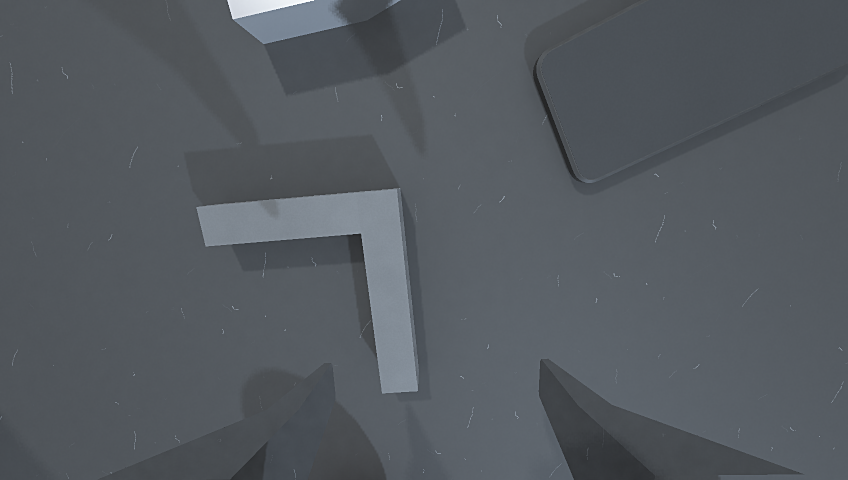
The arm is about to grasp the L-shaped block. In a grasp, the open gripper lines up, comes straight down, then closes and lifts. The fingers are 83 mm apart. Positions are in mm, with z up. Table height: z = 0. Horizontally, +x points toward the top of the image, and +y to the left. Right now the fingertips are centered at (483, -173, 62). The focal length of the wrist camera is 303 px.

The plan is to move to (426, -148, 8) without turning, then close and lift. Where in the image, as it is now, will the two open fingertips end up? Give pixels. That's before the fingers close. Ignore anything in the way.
(326, 403) and (460, 401)

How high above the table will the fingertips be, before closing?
8 mm

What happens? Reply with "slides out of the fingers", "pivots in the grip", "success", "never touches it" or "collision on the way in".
never touches it
